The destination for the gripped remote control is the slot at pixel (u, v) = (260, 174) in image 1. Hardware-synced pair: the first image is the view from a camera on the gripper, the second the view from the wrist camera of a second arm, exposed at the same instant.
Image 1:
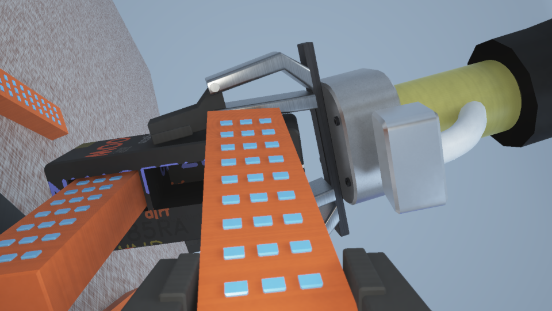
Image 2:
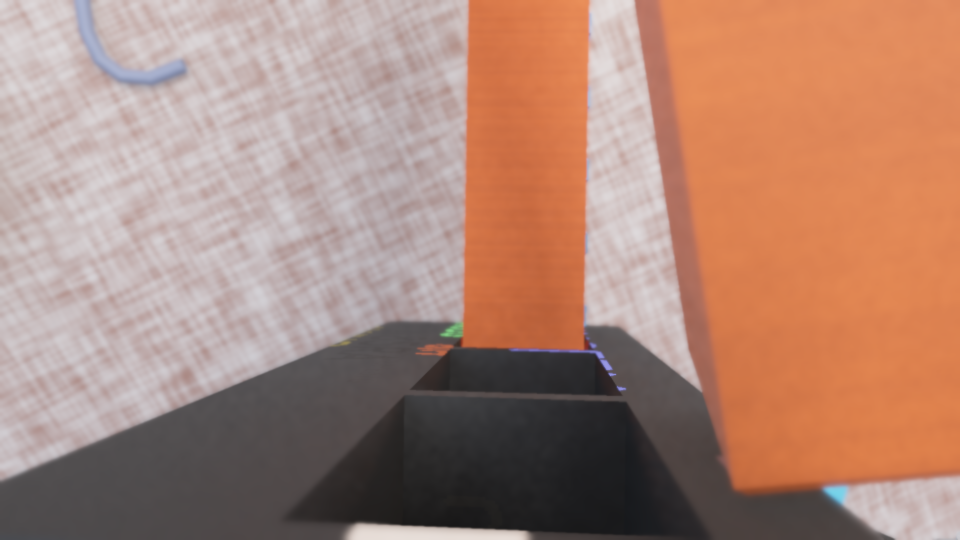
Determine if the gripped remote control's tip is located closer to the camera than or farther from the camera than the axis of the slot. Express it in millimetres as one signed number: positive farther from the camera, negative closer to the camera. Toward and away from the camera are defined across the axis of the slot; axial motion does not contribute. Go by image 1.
-22
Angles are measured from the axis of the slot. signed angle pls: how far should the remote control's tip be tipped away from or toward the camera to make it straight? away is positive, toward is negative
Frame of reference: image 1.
+8°
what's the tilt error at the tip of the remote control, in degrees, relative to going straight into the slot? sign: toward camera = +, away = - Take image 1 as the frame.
+8°
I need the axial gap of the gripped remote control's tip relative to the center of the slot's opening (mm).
4
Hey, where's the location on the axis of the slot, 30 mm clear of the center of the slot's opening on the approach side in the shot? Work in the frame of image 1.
(257, 197)
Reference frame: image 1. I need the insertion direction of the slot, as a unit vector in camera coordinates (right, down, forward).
[0.00, -0.28, 0.96]
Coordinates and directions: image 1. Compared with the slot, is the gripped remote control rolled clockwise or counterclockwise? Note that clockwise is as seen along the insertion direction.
Clockwise
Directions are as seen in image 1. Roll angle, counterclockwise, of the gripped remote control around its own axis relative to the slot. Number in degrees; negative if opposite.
-7
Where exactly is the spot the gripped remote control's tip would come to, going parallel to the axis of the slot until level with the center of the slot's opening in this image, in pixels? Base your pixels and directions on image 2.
(832, 443)
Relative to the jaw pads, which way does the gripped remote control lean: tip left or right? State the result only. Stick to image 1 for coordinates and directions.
Left
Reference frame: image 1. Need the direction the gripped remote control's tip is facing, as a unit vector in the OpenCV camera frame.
[-0.13, -0.44, 0.89]
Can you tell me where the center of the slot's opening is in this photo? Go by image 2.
(506, 442)
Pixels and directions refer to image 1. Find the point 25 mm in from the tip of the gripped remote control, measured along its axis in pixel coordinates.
(248, 151)
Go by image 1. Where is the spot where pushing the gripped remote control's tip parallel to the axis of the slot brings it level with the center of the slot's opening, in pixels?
(245, 126)
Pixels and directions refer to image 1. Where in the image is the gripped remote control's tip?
(244, 128)
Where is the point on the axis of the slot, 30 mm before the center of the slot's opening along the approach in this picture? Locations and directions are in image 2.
(513, 41)
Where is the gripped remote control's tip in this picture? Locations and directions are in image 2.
(833, 395)
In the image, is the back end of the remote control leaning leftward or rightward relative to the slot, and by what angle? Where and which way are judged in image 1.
Rightward, 10°
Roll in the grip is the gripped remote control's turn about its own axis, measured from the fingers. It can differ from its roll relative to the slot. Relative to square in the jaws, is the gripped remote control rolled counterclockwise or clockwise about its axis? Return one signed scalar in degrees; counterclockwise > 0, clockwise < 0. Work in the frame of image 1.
-1
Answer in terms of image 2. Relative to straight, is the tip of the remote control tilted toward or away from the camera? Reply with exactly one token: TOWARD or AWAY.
AWAY
